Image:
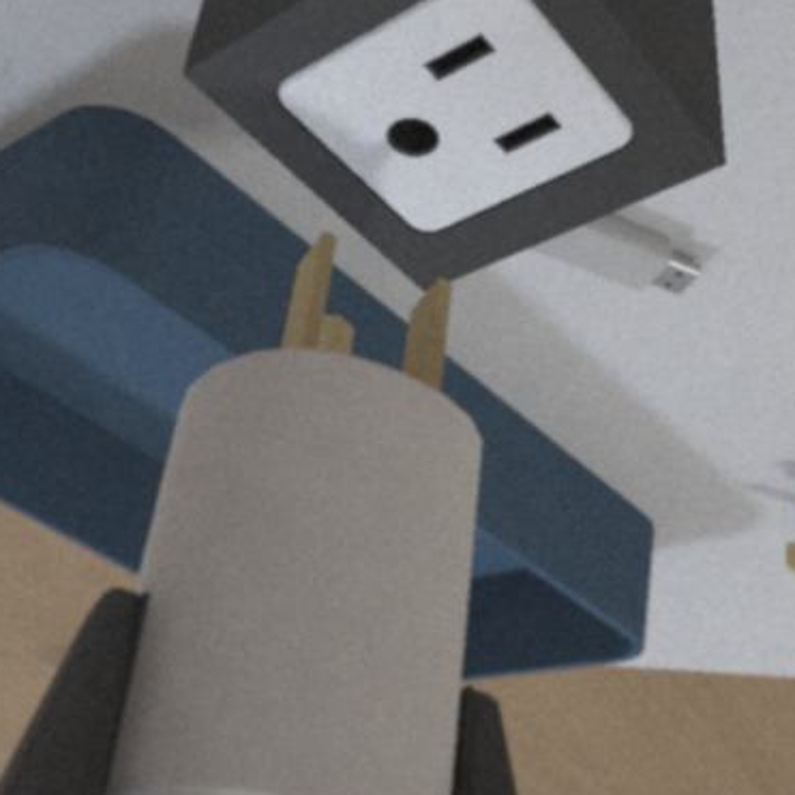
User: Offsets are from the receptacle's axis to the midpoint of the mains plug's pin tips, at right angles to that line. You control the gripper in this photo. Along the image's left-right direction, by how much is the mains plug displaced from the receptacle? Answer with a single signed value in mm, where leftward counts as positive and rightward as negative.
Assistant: +8.3 mm
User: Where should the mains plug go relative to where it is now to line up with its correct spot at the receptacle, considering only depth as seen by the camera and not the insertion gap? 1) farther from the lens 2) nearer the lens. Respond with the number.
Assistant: 2
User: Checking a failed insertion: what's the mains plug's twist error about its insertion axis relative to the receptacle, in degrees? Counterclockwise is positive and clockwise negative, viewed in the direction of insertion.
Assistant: 25°
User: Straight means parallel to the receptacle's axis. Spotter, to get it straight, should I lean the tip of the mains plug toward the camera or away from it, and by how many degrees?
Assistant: Away from the camera, 2°
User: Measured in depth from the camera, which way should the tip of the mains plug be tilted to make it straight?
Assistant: Away from the camera
